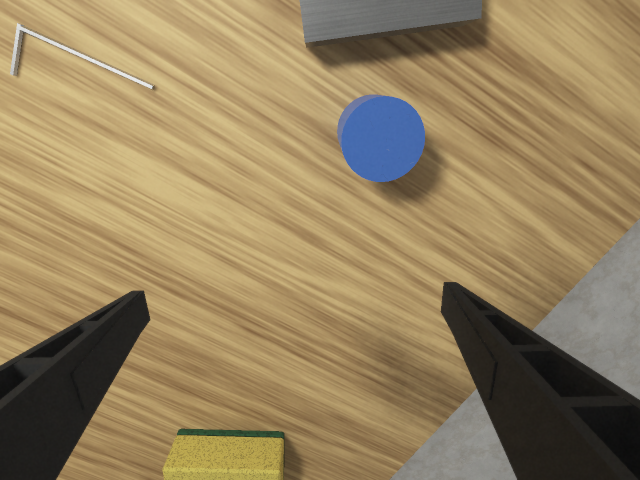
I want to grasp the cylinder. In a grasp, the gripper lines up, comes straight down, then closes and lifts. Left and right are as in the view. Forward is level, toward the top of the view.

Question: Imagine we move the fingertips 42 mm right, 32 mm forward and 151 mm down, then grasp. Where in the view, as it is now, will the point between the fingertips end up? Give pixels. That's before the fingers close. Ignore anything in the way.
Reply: (378, 125)

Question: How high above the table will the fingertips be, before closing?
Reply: 21 mm

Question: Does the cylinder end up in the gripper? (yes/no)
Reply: yes

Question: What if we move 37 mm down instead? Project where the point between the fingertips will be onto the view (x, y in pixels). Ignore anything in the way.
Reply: (300, 247)

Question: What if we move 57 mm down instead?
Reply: (302, 228)
